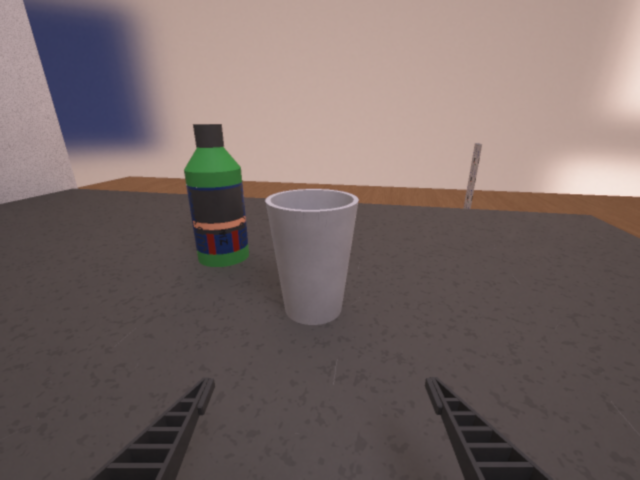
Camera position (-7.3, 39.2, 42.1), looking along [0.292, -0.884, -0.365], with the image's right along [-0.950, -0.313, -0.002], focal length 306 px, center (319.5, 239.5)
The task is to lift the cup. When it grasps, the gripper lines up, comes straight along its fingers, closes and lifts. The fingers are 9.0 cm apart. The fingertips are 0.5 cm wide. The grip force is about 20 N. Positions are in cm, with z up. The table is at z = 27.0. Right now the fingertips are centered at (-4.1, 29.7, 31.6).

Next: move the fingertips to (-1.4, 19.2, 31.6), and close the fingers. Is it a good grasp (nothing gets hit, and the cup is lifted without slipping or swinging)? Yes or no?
No
